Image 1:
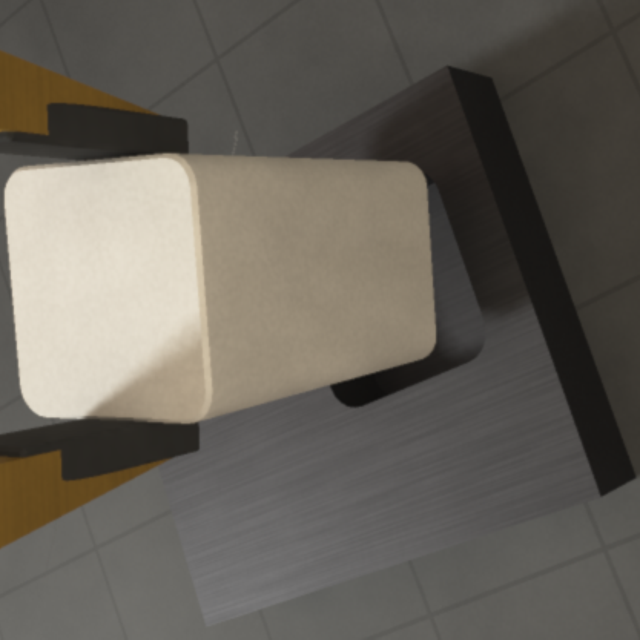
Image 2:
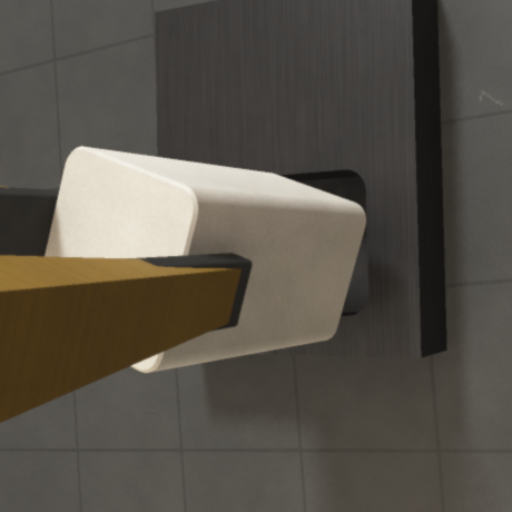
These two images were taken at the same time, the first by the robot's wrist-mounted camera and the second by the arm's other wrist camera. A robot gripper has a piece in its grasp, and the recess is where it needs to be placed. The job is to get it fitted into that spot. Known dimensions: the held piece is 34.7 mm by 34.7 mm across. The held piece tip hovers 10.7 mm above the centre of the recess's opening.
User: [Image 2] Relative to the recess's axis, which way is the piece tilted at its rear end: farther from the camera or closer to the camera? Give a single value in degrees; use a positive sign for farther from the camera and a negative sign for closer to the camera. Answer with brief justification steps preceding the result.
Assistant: Leading end at [296, 255]
50 mm back along its center line: [129, 256]
If it were straight, that would be at [139, 254]
The difference has a component of 11.0 px farther from the camera
At about 4.1 px/mm, that's 11.0 / 4.1 = 2.7 mm
Its rear end leans asin(2.7 / 50) = 3° that way, so its leading end points closer to the camera
Final answer: 3
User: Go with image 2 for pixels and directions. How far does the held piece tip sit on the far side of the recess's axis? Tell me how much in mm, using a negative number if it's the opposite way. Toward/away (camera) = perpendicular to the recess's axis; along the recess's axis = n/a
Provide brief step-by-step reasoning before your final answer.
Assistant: Image 2: leading end at [296, 255], recess at [304, 244]
Image 1: leading end at [350, 263], recess at [382, 291]
Let g be the gap along the axis, d the offset away from image 2's camera, and s the offset downward in image 2
s ≈ 2.8 mm
In image 2 it looks 1.9 mm out along the axis: 0.56 g + 0.83 d - 0.01 s = 1.9
In image 1 it looks 5.2 mm out along the axis: 0.59 g - 0.2 d - 0.78 s = 5.2
Solving: g = 10.8 mm, d = -5.0 mm
Final answer: -5.0
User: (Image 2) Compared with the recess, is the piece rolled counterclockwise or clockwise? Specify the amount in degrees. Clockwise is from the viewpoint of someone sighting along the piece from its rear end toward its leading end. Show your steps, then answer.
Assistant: Across its leading end, its midline runs from [279, 318] to [313, 190]
Matched to the recess, that would run from [298, 322] to [294, 187]
So it's rolled about 20° clockwise
Final answer: clockwise, 20°
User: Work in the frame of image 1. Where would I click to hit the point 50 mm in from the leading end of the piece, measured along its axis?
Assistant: [126, 288]
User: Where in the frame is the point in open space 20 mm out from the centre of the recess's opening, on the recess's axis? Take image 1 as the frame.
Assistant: [312, 296]
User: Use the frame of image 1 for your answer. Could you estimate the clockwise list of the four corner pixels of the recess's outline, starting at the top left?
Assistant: [281, 236], [427, 160], [494, 351], [339, 415]
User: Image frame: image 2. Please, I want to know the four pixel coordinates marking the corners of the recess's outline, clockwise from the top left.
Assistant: [244, 178], [365, 167], [369, 315], [247, 316]
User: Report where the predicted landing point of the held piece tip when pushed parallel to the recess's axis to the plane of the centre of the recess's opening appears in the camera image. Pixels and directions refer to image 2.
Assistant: [320, 255]
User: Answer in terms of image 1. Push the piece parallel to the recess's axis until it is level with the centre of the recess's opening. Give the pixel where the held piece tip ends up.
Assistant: [386, 261]
